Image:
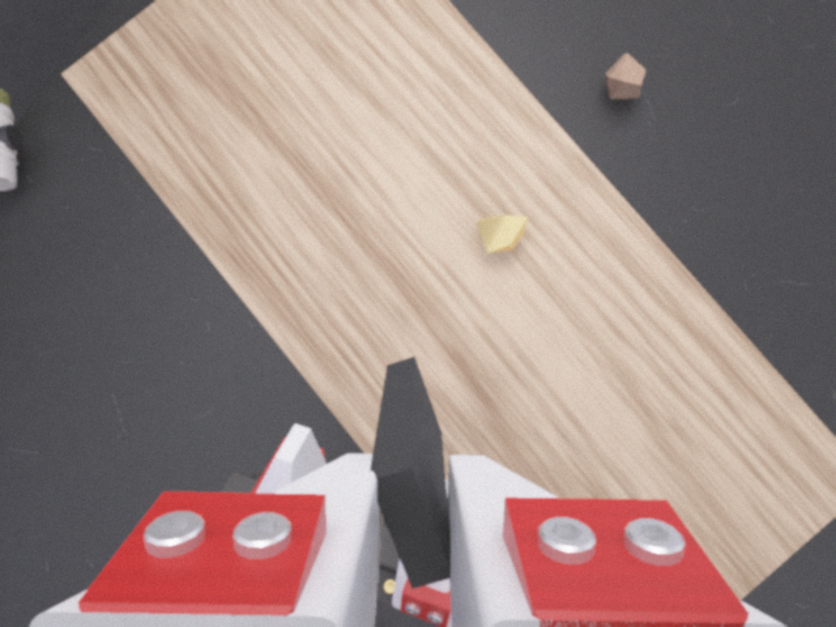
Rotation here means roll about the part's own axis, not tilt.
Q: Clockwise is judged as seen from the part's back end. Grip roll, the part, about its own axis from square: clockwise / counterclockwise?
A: Counterclockwise
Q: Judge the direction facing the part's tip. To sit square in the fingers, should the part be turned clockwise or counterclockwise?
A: Counterclockwise
